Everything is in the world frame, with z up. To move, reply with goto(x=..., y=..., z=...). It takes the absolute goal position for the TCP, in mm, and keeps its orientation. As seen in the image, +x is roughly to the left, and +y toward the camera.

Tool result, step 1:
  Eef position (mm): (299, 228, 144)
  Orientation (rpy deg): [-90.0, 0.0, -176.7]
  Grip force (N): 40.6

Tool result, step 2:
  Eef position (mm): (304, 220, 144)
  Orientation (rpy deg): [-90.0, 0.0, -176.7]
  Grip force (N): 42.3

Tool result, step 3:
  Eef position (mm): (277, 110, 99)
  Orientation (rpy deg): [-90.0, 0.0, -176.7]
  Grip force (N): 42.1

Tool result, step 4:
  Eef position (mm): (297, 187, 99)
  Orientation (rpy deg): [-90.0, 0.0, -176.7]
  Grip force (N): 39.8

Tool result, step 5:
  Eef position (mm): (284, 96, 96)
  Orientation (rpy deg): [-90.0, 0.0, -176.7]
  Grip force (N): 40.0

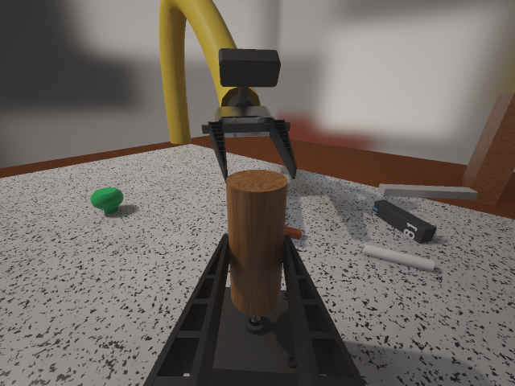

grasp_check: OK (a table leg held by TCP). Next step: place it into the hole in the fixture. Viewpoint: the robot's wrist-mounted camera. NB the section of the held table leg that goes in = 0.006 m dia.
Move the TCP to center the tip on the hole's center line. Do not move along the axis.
goto(x=284, y=96, z=96)
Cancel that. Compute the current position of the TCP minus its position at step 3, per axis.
(7, -14, -3)
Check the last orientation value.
[-90.0, 0.0, -176.7]
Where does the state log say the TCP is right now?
(284, 96, 96)
